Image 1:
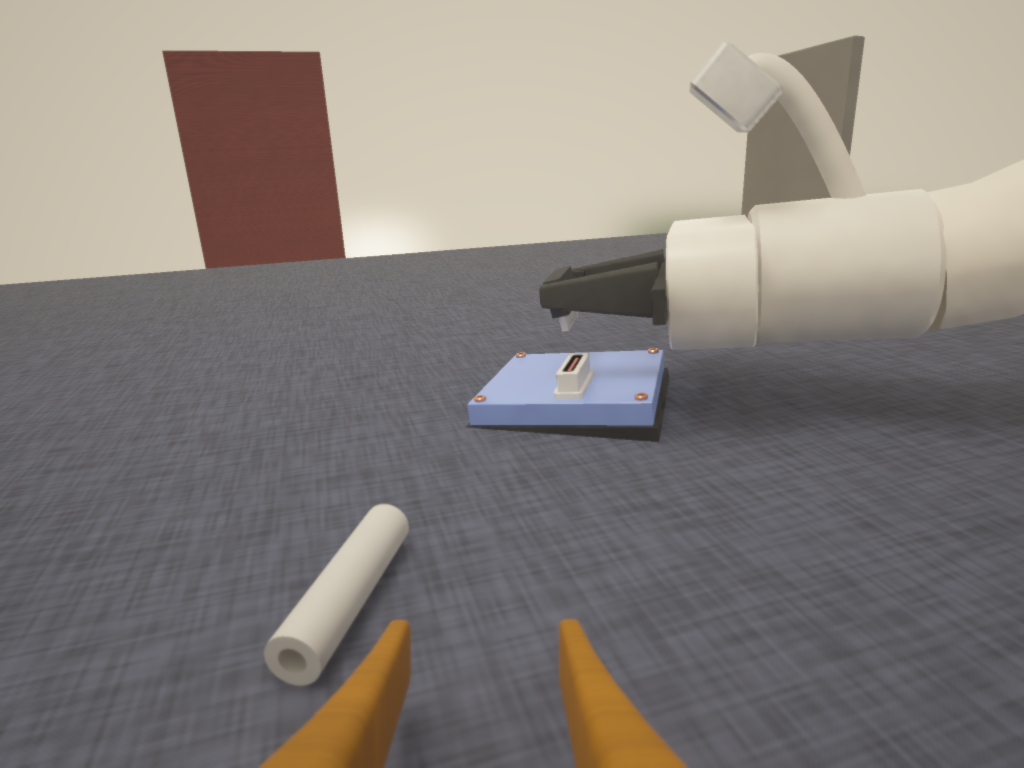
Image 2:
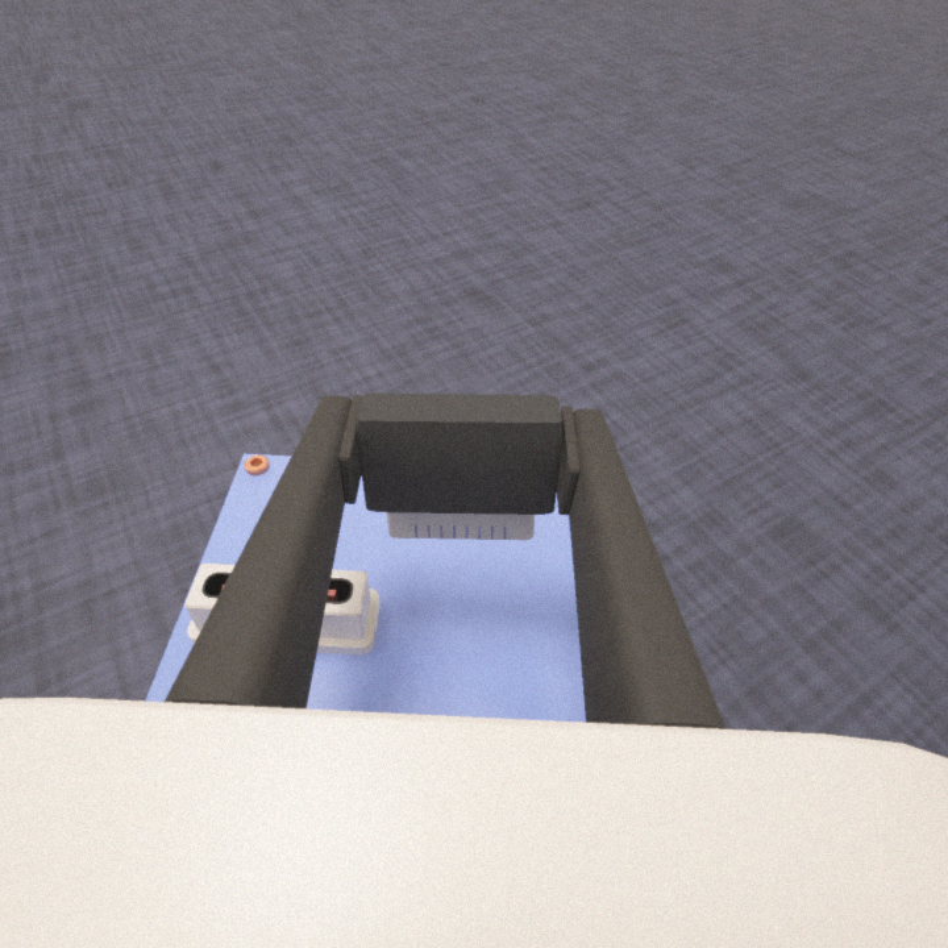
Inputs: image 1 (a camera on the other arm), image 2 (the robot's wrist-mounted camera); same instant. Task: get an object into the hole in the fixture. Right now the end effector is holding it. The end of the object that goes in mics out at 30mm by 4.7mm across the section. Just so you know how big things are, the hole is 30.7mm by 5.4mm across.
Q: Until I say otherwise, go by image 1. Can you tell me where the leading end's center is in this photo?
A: (570, 323)
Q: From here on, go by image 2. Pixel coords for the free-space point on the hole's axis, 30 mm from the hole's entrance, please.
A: (248, 494)
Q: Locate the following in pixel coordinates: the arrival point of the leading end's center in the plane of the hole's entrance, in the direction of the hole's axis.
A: (458, 566)
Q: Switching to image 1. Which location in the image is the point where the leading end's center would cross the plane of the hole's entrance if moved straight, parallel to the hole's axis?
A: (572, 344)
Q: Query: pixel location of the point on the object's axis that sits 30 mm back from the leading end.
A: (557, 274)
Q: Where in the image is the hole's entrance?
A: (573, 362)
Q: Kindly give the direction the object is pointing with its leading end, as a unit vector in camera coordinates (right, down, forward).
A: [0.28, 0.91, 0.30]
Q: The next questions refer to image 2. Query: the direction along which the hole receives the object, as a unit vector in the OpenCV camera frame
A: [-0.04, 0.69, 0.72]
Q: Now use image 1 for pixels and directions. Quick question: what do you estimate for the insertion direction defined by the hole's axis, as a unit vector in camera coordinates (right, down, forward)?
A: [0.11, 0.95, 0.30]
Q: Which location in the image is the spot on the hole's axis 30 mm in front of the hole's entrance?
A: (568, 307)
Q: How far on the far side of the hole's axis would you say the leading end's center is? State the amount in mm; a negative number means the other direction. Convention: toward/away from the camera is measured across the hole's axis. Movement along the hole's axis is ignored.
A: 39.0
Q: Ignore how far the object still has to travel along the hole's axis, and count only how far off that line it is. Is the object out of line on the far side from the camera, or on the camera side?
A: On the far side from the camera, 39.0 mm.
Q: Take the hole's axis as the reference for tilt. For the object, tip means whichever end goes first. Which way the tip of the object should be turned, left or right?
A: It should be turned to the left.
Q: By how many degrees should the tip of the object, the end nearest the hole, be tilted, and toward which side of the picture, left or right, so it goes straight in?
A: 9° to the left
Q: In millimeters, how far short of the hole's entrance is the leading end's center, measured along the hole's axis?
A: 12.3 mm
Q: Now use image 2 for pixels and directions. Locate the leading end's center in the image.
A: (460, 532)
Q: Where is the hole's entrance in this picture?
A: (278, 587)
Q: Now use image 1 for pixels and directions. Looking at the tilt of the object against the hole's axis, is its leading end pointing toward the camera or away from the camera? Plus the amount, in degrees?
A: Away, 1 deg
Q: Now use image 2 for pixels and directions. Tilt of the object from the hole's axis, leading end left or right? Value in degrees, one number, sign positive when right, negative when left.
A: 1
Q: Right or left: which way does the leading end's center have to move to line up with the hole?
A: Left
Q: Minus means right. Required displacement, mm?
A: 39.0 mm
